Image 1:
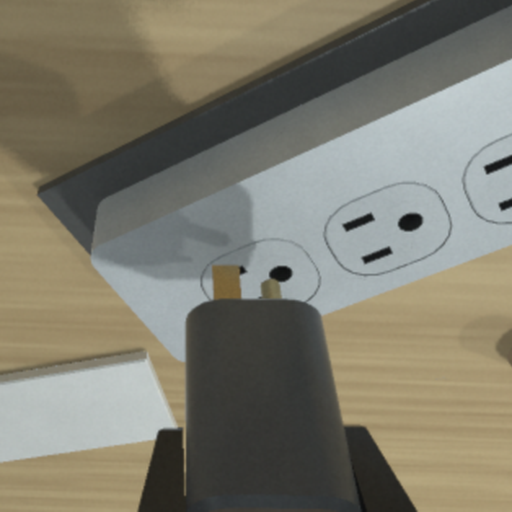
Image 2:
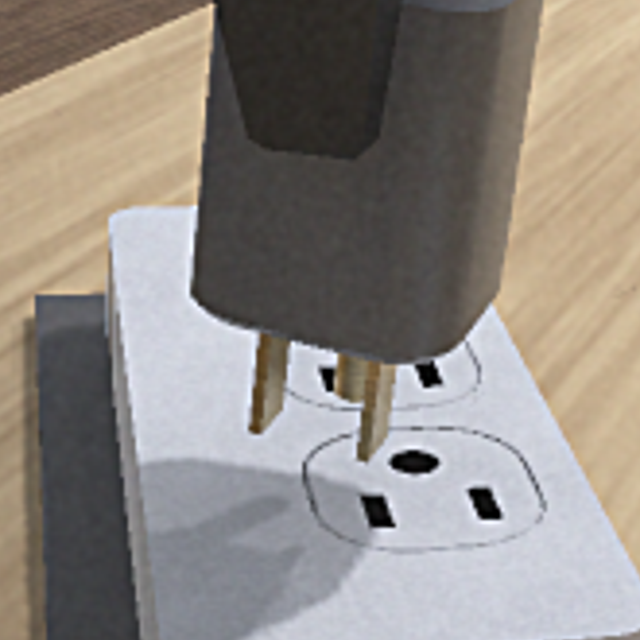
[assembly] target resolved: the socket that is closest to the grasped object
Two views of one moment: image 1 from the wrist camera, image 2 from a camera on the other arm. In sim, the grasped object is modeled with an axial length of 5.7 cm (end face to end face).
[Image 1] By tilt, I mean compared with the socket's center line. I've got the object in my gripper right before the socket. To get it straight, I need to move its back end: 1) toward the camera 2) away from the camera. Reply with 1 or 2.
1
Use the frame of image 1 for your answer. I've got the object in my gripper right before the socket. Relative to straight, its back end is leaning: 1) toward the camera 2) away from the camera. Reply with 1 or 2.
2
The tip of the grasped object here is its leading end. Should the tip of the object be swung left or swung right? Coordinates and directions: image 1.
It should be swung left.
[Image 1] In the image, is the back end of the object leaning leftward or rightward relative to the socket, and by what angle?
Leftward, 2°
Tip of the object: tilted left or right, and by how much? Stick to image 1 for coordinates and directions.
Right by 2°
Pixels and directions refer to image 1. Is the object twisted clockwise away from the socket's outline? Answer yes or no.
Yes
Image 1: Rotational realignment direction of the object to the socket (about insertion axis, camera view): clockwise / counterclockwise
counterclockwise
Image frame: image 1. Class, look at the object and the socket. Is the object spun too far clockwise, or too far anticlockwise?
clockwise
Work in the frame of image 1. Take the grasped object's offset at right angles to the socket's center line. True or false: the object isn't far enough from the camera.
True
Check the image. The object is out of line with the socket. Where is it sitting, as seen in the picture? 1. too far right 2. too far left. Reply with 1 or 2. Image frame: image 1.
2
